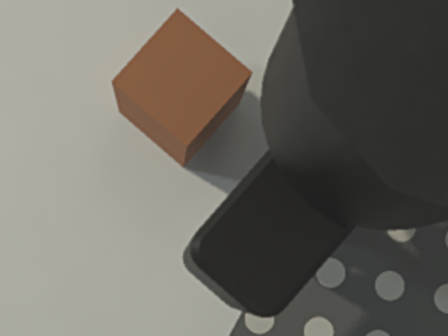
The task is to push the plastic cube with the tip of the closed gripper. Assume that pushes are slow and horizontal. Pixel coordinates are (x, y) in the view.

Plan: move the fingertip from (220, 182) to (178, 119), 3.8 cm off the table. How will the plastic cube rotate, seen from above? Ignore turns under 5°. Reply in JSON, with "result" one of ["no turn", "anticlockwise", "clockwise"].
{"result": "clockwise"}
